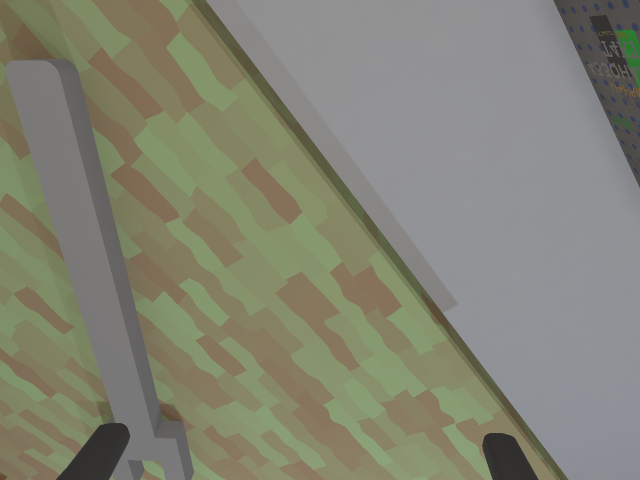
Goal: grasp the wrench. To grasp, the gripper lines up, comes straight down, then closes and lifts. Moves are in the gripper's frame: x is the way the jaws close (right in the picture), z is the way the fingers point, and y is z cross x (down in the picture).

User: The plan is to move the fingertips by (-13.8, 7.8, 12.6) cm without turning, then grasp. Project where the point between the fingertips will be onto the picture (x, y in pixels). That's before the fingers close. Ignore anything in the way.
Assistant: (102, 340)

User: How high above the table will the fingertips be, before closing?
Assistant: 0.7 cm

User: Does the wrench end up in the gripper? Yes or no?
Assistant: Yes
